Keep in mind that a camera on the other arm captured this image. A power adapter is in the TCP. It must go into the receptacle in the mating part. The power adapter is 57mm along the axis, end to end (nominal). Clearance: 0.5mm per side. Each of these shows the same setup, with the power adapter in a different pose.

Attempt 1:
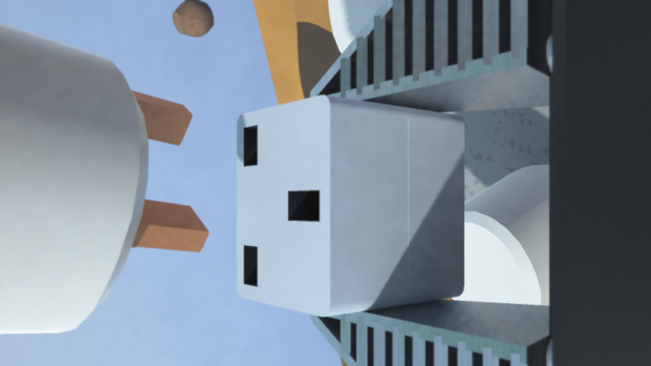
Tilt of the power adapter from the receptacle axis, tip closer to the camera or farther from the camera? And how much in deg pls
6° farther

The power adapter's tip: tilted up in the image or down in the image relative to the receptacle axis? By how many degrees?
8° down

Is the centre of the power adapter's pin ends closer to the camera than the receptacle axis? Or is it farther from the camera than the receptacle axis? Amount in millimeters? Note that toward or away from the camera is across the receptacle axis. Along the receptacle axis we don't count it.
12.1 mm farther

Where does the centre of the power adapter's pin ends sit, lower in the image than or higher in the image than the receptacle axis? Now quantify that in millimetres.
0.1 mm higher
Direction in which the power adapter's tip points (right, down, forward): [0.69, 0.13, 0.72]
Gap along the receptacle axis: 12.3 mm

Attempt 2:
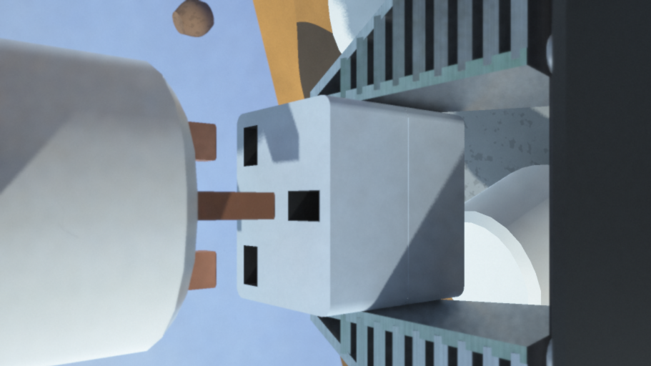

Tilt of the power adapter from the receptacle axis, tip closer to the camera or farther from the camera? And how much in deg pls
0°

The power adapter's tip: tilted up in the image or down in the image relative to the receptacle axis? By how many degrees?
0°

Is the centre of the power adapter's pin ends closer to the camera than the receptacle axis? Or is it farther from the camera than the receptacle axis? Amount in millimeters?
0.0 mm

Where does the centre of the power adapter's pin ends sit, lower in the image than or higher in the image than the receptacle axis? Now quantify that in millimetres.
0.0 mm
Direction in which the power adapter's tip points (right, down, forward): [0.76, 0.00, 0.65]
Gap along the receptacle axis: 7.5 mm

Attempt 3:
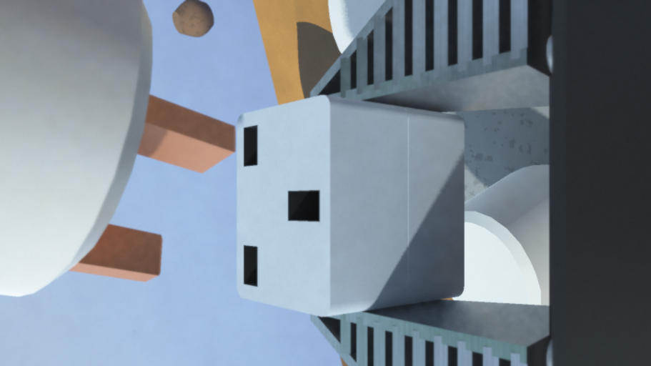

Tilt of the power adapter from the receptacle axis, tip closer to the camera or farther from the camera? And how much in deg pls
3° farther

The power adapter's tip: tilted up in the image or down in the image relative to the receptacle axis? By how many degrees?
13° down

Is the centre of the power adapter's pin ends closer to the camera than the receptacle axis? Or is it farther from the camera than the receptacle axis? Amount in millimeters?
4.7 mm closer

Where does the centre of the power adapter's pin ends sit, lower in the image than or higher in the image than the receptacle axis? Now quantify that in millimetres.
5.3 mm higher
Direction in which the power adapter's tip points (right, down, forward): [0.71, 0.23, 0.67]
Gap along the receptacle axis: 17.8 mm

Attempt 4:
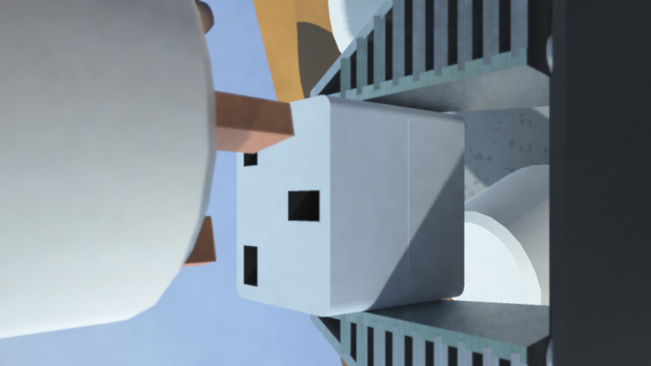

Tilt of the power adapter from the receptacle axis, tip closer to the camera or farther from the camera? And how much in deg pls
7° farther

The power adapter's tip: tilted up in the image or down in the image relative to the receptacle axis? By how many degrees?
0°

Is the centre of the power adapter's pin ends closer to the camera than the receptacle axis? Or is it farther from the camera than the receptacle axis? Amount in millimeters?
16.9 mm closer

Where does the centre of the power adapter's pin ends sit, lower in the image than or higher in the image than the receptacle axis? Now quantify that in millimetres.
8.7 mm higher
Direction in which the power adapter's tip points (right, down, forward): [0.68, 0.00, 0.74]
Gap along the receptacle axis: 17.1 mm

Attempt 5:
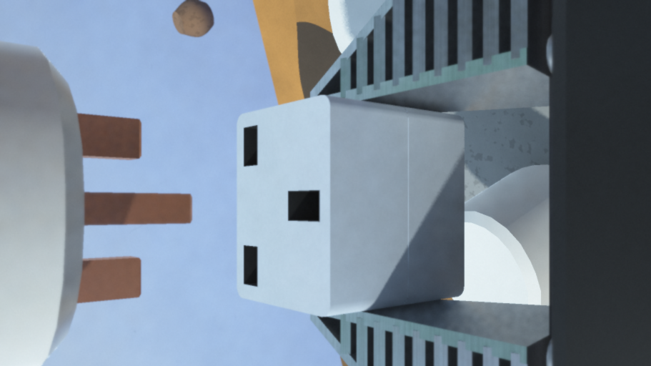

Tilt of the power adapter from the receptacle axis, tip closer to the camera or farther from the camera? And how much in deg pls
0°

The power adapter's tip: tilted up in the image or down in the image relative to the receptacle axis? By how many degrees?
0°

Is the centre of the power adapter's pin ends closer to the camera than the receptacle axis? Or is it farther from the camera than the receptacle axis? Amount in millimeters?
0.0 mm

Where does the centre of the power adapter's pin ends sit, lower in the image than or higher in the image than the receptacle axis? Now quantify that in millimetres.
0.4 mm lower
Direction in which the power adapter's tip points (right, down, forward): [0.76, 0.00, 0.64]
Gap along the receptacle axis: 20.7 mm
